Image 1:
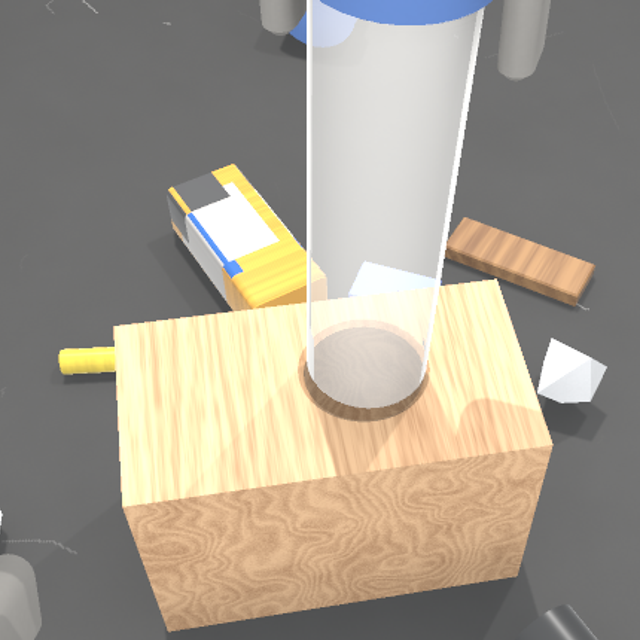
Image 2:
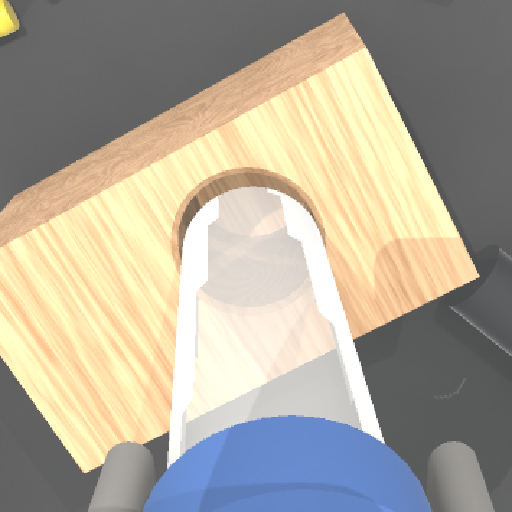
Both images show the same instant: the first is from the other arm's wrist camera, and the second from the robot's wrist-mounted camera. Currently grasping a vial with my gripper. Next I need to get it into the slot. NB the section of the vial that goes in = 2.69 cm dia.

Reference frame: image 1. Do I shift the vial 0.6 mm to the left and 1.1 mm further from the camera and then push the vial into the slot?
Not yet. Swing the vial's tail end 2° to the left, pivoting on its tip. Then make that move, and guide it straight in.
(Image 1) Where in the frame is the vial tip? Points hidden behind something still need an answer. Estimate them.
(366, 361)
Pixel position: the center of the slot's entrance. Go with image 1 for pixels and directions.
(363, 368)
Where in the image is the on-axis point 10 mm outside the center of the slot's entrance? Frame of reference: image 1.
(364, 339)
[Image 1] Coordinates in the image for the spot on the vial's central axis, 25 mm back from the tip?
(372, 286)
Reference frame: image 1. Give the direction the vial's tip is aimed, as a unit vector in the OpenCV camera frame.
[-0.06, 0.54, 0.84]
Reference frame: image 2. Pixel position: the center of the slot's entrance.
(248, 243)
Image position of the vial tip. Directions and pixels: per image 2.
(252, 253)
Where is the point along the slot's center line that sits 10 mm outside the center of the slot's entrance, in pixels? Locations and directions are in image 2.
(247, 260)
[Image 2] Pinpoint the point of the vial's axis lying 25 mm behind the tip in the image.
(258, 302)
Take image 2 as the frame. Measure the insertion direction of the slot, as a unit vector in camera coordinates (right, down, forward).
[-0.02, -0.39, 0.92]
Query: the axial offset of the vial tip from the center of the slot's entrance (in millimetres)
3.7
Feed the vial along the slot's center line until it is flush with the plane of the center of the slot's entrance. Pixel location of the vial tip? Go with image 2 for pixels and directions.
(253, 247)
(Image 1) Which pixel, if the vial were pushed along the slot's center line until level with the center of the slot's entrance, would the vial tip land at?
(366, 372)
